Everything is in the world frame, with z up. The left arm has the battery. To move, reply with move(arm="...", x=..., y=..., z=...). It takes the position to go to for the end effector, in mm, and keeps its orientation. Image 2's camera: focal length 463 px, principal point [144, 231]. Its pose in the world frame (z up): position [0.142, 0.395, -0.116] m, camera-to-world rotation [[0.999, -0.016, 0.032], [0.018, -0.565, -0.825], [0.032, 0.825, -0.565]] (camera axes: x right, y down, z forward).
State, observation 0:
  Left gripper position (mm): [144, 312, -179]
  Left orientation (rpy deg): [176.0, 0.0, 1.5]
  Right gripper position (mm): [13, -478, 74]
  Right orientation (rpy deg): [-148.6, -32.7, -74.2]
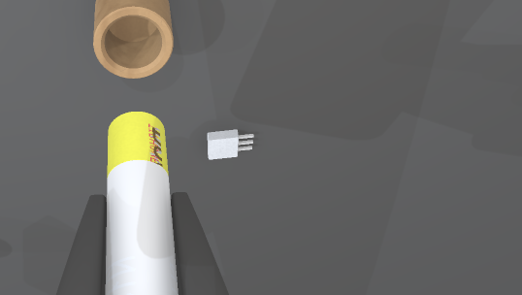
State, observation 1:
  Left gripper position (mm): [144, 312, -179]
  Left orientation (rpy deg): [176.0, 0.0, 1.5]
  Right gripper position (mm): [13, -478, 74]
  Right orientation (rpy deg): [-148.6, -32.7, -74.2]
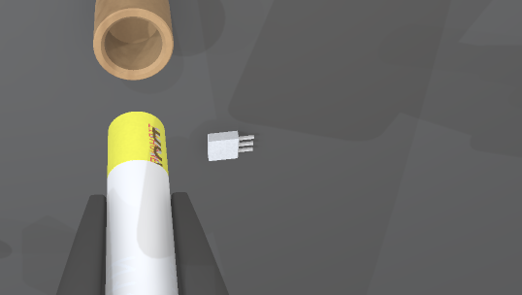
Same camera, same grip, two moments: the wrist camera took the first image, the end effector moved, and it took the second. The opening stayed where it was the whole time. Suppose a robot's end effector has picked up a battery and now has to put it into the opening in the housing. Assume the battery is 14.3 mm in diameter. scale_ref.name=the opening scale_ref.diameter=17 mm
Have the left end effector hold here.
move(arm="left", x=144, y=312, z=-179)
